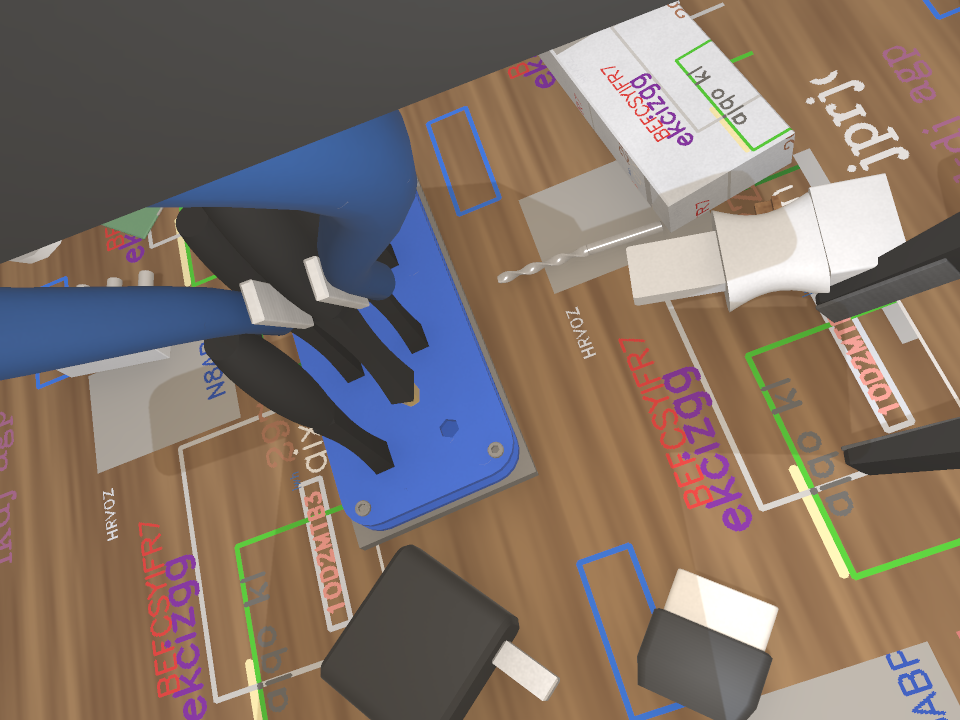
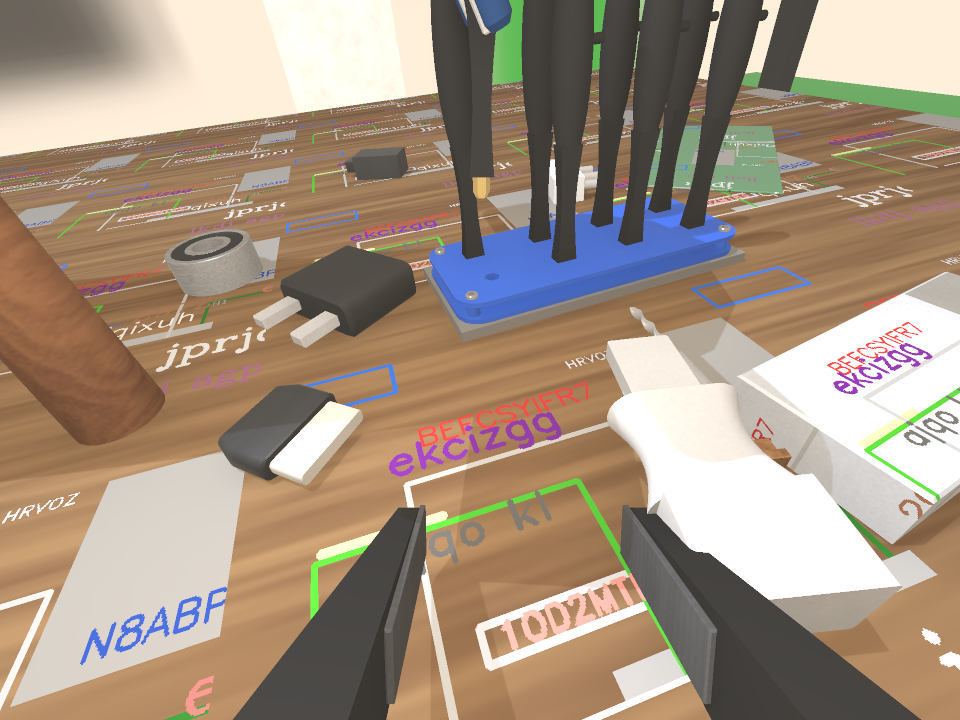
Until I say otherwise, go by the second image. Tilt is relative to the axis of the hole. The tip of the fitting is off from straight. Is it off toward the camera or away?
toward
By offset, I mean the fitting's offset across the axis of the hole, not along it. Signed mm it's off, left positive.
1.6 mm
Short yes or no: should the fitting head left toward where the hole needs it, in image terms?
No
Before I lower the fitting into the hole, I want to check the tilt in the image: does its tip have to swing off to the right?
Yes
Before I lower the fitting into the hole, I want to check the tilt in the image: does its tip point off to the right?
No
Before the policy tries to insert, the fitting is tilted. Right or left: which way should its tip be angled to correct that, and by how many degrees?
Right, 5.0 degrees
